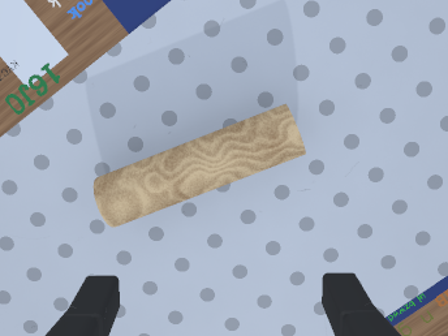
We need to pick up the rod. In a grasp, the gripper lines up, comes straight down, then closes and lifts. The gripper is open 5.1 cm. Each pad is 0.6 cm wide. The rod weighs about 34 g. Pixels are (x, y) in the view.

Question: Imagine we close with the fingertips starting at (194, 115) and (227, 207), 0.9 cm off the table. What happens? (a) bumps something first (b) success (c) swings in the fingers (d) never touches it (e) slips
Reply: b
